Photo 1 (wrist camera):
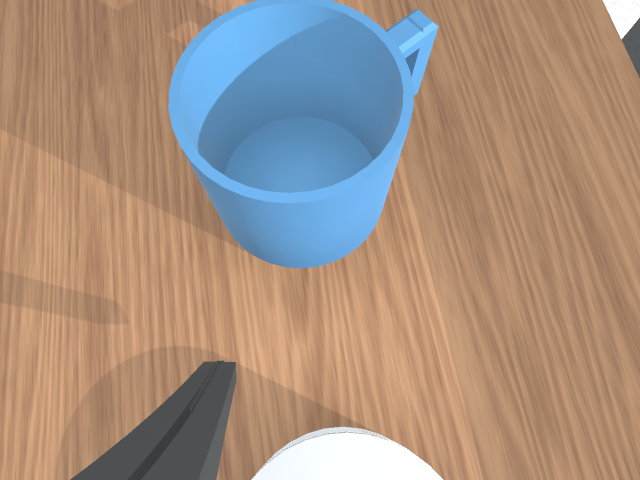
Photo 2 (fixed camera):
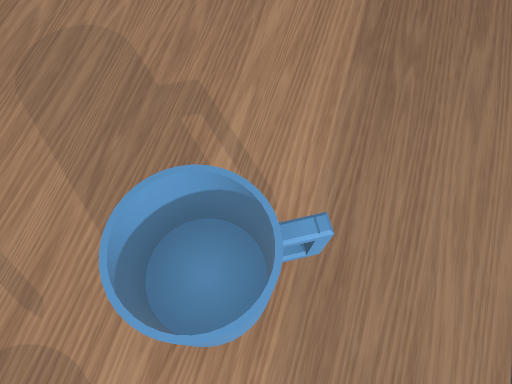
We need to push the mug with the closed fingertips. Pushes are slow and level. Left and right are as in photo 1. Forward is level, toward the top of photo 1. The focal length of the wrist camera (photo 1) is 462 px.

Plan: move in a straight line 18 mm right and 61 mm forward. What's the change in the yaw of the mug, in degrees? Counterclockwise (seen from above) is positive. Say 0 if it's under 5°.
0

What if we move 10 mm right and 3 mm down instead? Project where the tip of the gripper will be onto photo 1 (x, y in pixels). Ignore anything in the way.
(247, 370)

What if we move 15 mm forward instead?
(223, 328)
